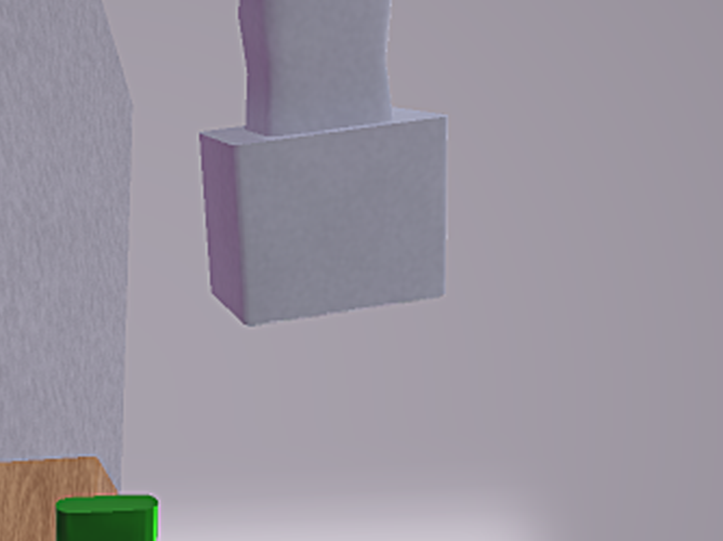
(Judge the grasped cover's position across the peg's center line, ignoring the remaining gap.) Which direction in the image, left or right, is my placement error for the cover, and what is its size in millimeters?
Right, 18.5 mm
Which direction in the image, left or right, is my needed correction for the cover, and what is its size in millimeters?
Left, 18.5 mm
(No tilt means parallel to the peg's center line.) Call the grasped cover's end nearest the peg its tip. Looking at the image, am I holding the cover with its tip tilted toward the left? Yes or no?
No
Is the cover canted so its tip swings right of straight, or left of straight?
Right
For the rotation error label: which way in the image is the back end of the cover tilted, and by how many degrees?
Left, 7°
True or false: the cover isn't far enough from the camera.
False
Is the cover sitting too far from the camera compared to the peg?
Yes
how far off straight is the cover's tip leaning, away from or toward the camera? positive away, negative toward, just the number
+2°
